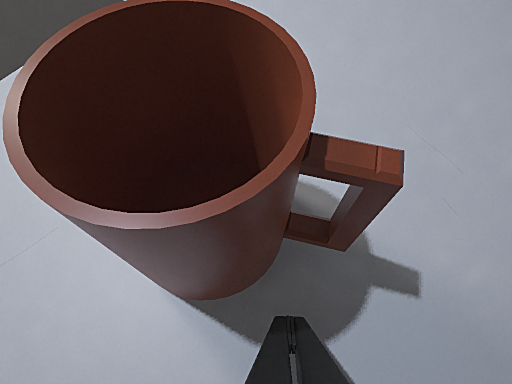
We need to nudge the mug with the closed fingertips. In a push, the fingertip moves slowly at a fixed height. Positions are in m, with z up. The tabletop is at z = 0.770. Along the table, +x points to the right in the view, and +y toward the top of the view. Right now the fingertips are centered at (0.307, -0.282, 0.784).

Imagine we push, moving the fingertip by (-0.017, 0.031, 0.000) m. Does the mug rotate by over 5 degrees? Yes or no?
No

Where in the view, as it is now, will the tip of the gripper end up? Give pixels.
(249, 249)
